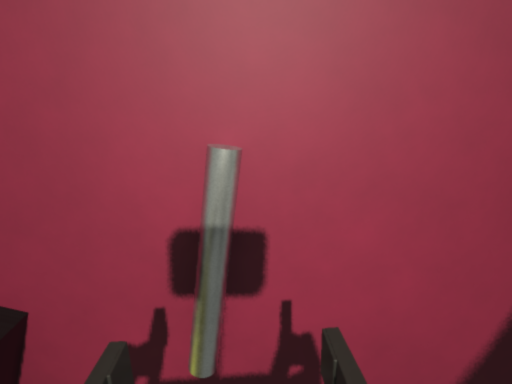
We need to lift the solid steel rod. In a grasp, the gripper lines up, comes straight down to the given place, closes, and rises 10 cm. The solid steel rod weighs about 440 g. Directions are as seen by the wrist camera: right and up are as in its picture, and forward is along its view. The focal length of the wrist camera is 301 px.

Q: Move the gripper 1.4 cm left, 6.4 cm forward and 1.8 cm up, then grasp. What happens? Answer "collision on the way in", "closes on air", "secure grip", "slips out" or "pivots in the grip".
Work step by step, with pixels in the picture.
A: Open fingertips: [150, 277] and [277, 270]
Their height above the table: 1.9 cm
Way in: clear.
The fingers overlap it by 0.2 cm from their tips.
They meet a corner or a slope.
That's too steep for friction to hold.
Answer: slips out
